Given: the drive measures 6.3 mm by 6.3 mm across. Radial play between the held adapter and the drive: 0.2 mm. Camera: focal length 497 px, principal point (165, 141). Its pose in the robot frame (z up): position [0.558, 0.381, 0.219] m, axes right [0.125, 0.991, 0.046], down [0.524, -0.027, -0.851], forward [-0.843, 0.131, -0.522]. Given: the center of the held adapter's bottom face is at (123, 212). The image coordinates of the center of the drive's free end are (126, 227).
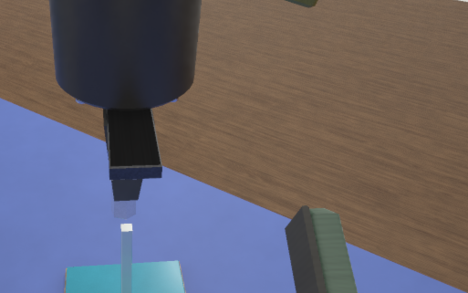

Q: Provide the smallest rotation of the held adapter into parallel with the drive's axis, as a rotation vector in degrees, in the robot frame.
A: [0, 8, 0]

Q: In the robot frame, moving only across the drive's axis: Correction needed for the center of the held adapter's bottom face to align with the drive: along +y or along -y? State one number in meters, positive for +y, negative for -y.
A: 0.0024

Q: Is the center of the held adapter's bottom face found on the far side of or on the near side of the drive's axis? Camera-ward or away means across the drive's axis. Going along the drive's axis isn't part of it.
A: Near side

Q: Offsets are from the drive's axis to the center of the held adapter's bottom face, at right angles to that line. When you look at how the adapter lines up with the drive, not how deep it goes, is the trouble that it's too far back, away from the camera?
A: No

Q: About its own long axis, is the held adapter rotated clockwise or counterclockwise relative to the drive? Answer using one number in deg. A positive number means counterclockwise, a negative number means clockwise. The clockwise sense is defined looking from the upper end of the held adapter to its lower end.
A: -20

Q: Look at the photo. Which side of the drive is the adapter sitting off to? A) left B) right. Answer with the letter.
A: A

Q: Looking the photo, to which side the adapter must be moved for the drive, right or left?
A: Right

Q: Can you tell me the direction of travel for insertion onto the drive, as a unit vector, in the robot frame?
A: [0.00, 0.00, -1.00]
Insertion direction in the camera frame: [-0.05, 0.85, 0.52]
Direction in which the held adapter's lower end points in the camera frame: [-0.03, 0.91, 0.41]
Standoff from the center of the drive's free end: 0.0202 m
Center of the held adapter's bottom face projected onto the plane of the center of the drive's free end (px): (123, 241)
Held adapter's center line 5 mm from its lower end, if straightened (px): (123, 205)
